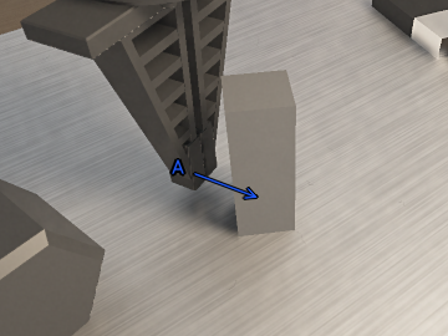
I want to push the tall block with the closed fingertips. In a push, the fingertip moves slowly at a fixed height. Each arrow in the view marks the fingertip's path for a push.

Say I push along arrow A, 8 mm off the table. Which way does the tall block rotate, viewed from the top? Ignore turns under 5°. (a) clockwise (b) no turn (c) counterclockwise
a
